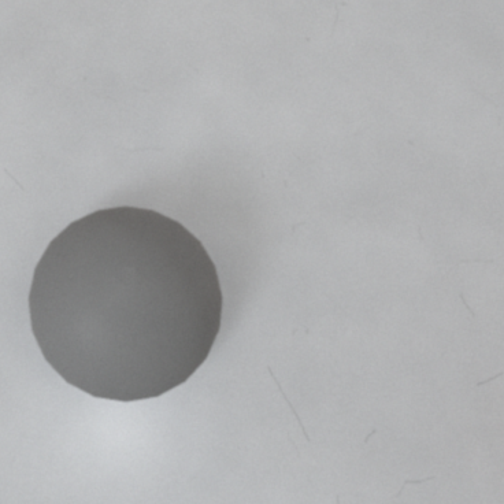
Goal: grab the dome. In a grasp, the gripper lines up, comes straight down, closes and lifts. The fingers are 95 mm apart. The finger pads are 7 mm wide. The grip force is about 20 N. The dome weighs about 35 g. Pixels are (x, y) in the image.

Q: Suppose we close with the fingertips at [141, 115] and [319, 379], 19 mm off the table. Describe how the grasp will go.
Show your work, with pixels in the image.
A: Way in: clear.
Between the pads: nothing. They close 5 mm to the side of it.
Answer: The fingers miss it, and close on air.
